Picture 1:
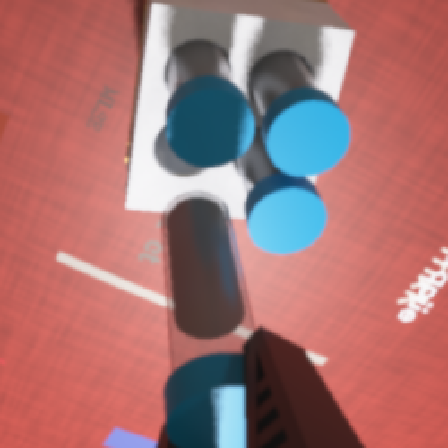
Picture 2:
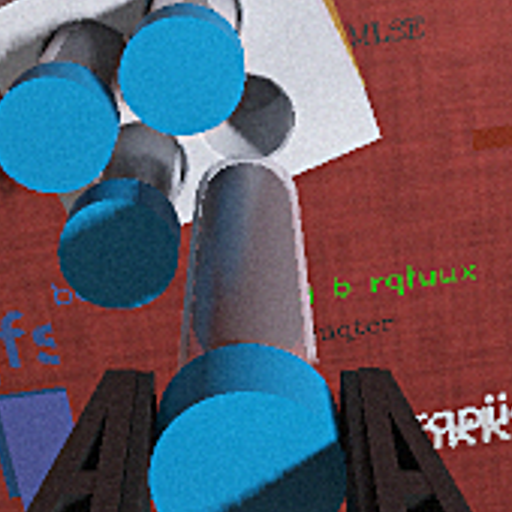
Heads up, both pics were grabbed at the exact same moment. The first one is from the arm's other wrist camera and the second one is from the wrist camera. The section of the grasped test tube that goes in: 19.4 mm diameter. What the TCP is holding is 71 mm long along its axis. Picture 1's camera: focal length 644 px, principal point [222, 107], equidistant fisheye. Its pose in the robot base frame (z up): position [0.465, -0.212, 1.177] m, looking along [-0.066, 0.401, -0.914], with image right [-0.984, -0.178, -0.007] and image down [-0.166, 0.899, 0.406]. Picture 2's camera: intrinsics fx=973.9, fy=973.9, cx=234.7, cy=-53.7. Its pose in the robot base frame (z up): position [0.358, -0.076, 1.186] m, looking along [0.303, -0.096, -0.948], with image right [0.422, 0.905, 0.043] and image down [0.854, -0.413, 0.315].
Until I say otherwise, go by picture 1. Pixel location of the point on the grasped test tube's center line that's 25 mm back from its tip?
[203, 275]
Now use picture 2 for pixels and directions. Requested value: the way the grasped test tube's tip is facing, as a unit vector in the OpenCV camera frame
[0.01, -0.21, 0.98]
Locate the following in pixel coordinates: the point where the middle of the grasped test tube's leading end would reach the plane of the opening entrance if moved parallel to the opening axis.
[246, 118]
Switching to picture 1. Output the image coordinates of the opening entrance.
[185, 147]
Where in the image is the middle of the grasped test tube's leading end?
[195, 218]
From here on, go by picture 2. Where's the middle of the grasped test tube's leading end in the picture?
[246, 199]
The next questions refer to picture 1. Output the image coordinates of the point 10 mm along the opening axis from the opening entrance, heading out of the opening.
[187, 162]
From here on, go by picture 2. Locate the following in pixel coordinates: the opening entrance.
[245, 119]
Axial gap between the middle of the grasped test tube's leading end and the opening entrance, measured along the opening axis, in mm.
40 mm
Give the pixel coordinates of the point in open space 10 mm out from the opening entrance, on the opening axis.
[245, 137]
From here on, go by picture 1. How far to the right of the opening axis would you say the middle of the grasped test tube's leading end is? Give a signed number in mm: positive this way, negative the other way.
0
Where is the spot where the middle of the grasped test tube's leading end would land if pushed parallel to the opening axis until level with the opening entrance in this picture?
[186, 149]
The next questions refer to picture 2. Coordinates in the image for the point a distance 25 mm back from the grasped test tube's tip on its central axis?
[246, 269]
